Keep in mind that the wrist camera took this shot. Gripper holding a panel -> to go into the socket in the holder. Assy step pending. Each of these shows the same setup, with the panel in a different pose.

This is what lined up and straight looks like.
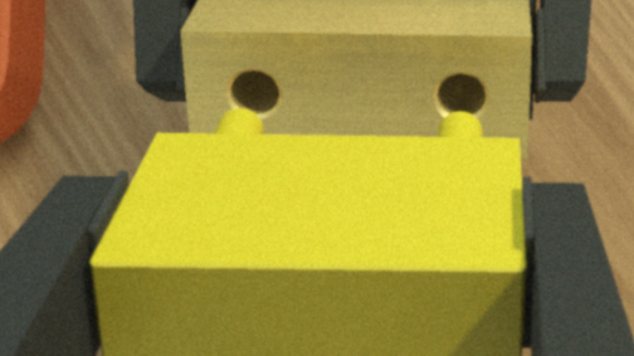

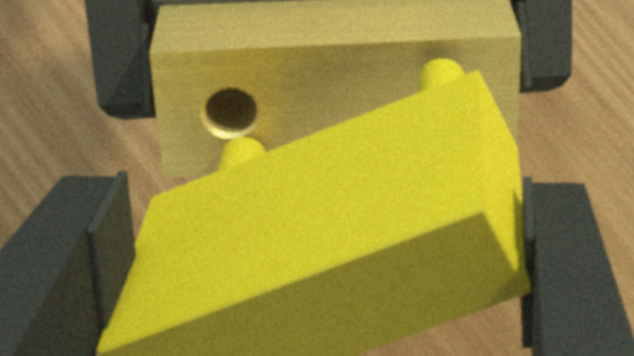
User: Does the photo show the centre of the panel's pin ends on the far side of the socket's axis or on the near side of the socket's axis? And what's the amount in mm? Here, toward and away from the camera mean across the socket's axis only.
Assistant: 0.3 mm to the far side

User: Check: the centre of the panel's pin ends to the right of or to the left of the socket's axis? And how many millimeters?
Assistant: 0.0 mm
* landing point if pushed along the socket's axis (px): [341, 108]
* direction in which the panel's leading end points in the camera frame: [-0.04, -0.44, 0.90]

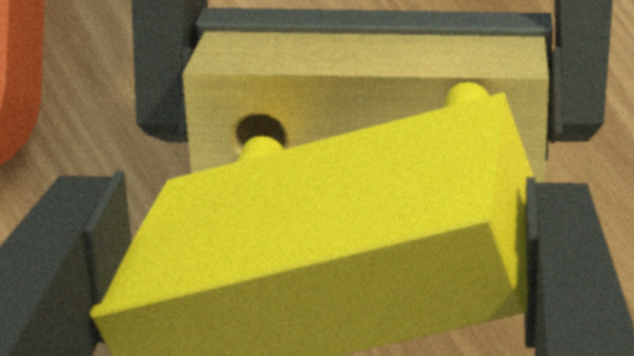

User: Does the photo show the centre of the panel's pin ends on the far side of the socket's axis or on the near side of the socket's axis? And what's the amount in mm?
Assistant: 2.8 mm to the near side

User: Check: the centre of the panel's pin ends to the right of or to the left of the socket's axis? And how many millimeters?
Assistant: 0.8 mm left
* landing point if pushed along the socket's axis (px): [365, 124]
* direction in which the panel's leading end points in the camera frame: [0.05, -0.38, 0.92]

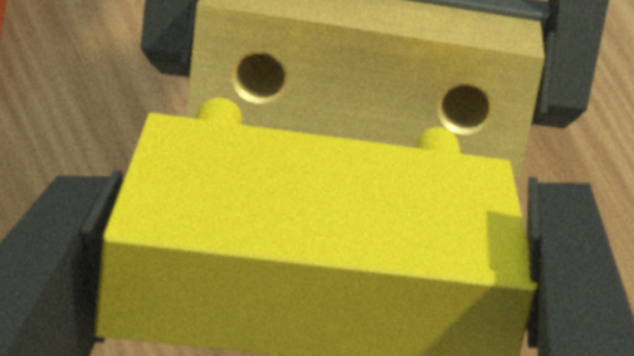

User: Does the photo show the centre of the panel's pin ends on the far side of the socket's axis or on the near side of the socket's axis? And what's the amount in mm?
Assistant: 2.3 mm to the far side

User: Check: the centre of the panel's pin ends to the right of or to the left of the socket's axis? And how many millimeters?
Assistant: 3.9 mm left
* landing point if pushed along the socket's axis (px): [337, 100]
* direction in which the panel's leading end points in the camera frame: [-0.10, -0.36, 0.93]

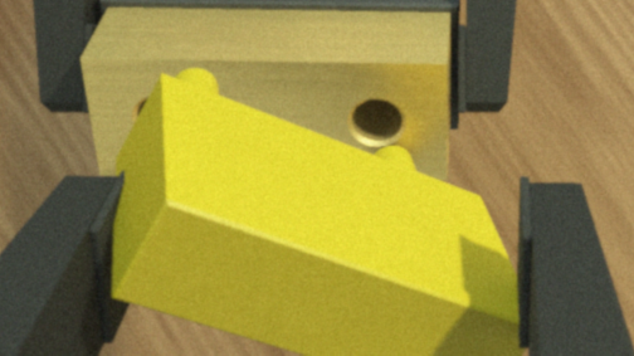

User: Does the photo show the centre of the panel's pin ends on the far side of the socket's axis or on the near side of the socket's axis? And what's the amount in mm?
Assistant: 3.0 mm to the near side

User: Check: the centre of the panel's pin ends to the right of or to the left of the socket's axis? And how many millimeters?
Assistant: 4.3 mm right
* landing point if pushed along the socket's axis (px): [298, 112]
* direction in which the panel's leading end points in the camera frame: [-0.26, -0.39, 0.88]
